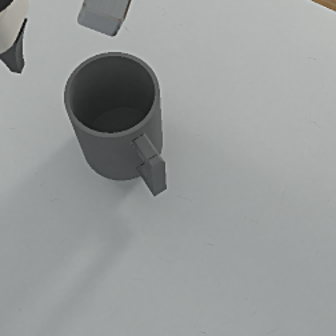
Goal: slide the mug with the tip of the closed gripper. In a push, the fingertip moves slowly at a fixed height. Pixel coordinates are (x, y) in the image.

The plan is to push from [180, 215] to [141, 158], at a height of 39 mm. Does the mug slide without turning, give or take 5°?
Yes
